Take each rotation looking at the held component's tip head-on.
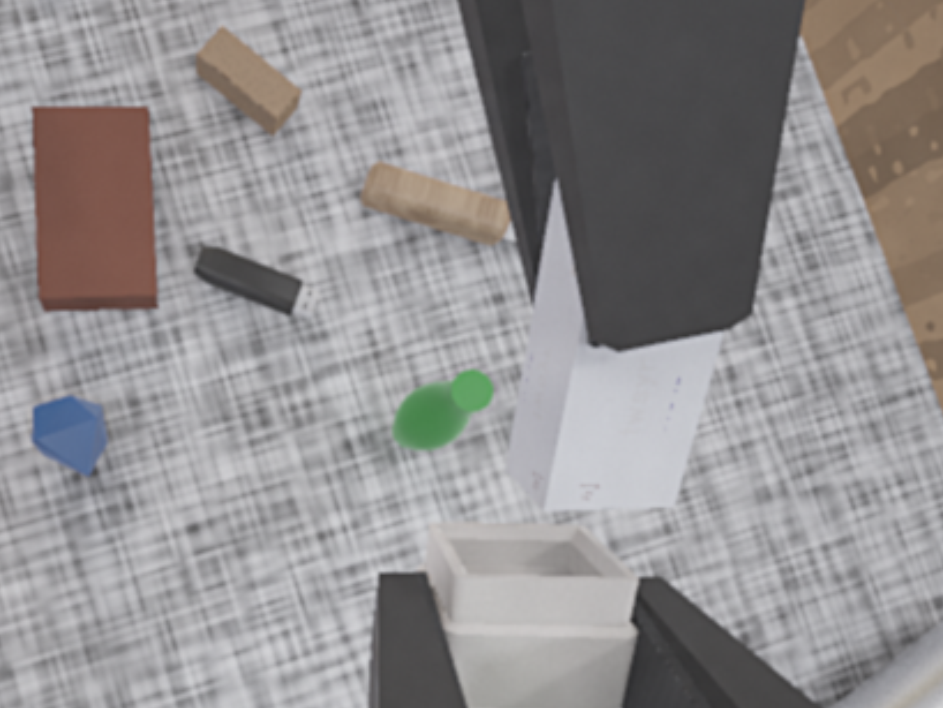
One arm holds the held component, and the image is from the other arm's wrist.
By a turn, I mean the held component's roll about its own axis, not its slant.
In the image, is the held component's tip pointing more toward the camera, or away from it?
away

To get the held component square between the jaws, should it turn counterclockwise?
yes
